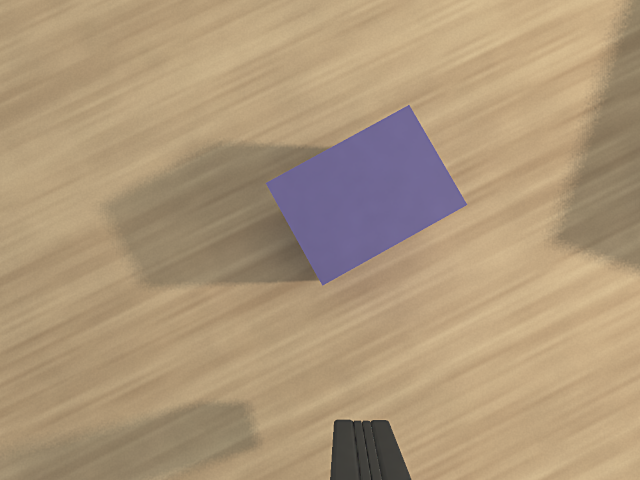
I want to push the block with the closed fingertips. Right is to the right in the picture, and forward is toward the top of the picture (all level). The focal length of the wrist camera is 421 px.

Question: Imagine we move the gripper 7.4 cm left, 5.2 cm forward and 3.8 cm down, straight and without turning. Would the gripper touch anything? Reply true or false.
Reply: true
